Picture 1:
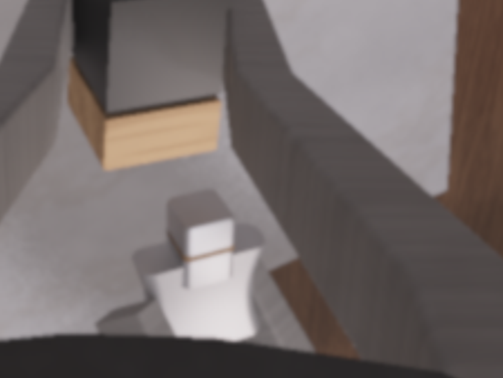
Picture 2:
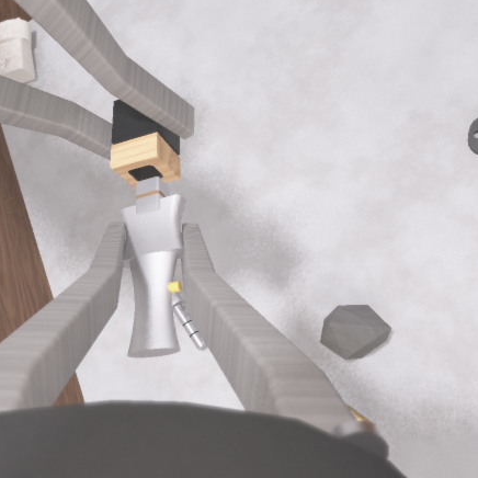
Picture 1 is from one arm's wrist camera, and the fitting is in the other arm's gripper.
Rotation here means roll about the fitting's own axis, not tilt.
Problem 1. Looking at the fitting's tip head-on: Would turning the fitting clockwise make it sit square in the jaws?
No
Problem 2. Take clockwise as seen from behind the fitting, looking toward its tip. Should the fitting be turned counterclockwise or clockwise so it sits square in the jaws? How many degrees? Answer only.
28.3° clockwise
